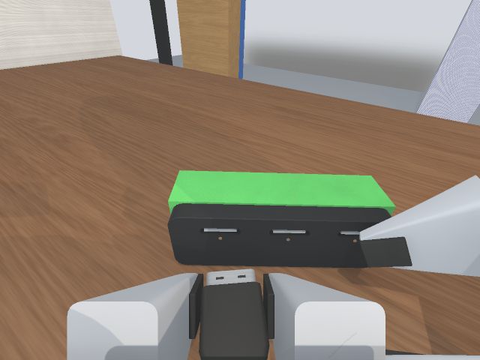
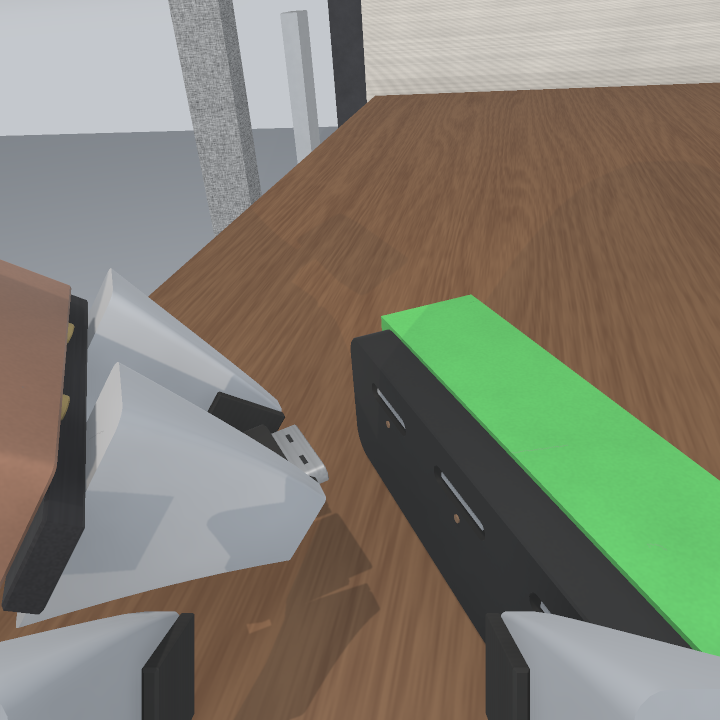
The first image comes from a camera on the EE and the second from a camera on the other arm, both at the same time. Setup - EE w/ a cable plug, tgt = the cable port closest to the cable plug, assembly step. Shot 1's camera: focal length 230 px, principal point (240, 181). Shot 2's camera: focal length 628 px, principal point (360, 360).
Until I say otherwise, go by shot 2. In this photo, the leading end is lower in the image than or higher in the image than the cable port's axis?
lower
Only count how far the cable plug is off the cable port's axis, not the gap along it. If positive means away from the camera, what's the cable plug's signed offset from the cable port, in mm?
-4.5 mm
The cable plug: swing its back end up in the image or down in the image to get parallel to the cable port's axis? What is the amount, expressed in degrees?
up, 6°
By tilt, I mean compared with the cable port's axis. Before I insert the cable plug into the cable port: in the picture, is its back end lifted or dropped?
Dropped
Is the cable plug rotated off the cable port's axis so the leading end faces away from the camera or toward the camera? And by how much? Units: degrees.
away, 1°
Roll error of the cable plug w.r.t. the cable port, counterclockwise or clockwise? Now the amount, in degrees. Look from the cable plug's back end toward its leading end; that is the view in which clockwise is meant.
counterclockwise, 2°
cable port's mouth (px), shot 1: (220, 231)
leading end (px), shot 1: (230, 272)
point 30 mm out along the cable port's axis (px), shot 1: (215, 281)
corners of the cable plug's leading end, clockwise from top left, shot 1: (206, 271), (254, 268), (253, 273), (207, 276)
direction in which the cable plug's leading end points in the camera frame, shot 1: [-0.08, -0.65, 0.75]
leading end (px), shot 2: (311, 450)
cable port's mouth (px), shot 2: (387, 408)
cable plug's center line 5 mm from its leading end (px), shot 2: (293, 458)
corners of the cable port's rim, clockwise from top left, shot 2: (371, 379), (405, 423), (405, 439), (372, 394)
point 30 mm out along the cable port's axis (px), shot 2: (283, 438)
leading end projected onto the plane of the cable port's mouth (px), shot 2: (397, 425)
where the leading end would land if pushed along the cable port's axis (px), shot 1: (231, 233)
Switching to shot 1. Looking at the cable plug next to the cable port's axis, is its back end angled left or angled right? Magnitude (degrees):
right, 5°
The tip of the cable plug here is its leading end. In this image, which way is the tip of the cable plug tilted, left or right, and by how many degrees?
Left, 5 degrees
